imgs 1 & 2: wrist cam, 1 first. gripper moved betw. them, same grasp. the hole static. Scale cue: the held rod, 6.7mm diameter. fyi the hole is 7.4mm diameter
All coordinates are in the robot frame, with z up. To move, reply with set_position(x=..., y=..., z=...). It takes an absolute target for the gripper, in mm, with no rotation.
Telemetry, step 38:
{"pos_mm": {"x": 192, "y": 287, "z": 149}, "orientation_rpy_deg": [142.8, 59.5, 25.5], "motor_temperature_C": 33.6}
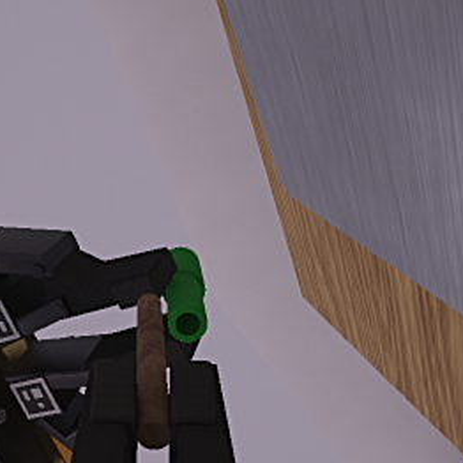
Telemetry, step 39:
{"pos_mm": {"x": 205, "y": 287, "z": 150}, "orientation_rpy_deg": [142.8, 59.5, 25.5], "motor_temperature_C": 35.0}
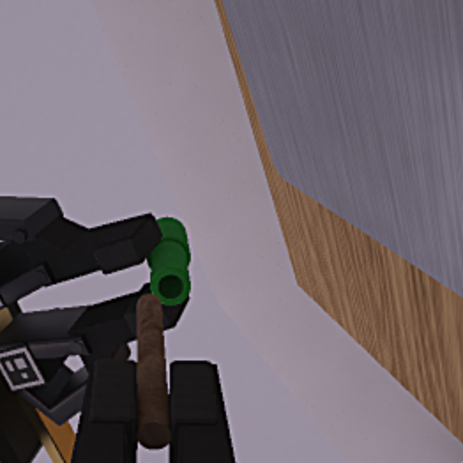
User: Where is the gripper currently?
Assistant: {"x": 205, "y": 287, "z": 150}
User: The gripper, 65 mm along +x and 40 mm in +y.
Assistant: set_position(x=270, y=327, z=150)
